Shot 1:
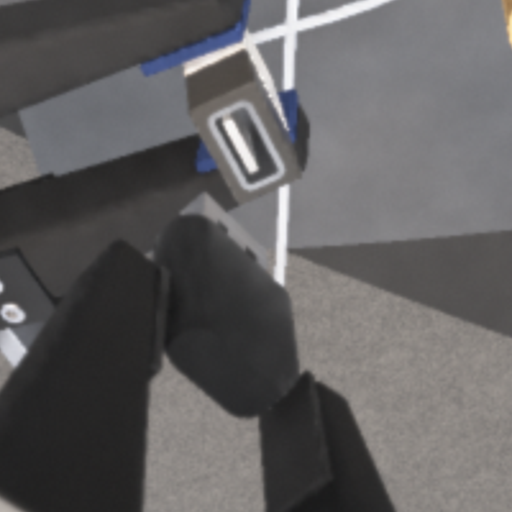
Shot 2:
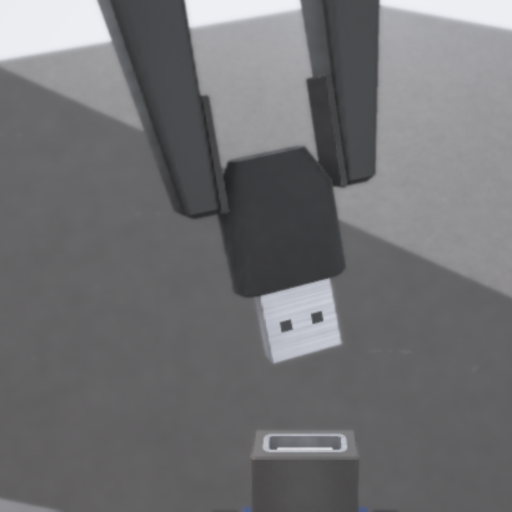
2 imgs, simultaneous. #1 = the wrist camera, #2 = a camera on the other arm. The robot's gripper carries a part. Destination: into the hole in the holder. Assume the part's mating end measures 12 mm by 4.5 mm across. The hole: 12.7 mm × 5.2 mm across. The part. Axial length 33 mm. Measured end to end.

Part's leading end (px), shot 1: [223, 232]

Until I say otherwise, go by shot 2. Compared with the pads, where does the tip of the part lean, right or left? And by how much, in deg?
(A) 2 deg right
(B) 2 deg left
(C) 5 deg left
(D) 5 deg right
A

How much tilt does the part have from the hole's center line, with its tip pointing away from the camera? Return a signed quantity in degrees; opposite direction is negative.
0
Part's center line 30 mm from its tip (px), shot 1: [222, 358]

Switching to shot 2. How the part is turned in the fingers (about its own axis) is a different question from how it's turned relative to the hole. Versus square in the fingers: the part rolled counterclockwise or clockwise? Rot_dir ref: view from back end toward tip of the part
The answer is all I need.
Clockwise
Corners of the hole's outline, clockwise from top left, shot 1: [212, 120], [245, 105], [280, 172], [248, 186]
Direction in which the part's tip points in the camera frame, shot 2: [0.18, 0.96, 0.20]
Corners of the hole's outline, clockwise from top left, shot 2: [269, 436], [340, 436], [341, 449], [268, 449]

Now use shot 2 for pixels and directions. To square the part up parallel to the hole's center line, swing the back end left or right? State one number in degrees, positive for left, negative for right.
-10

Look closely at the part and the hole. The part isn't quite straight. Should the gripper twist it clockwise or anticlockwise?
clockwise

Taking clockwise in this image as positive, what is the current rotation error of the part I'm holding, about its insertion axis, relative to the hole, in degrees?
-18°
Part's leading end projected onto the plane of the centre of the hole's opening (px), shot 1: [213, 160]

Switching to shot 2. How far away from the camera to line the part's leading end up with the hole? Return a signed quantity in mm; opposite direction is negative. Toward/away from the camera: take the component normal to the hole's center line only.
5.4
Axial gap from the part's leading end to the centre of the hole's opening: 19.0 mm
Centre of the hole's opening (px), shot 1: [247, 146]
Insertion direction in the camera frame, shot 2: [0.00, 0.98, 0.19]
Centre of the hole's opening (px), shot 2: [304, 443]
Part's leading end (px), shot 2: [303, 350]
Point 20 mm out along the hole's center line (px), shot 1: [263, 221]
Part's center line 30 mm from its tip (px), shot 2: [270, 172]
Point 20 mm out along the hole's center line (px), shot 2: [304, 334]
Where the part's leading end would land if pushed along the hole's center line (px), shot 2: [303, 457]

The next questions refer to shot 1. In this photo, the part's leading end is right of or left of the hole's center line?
Left
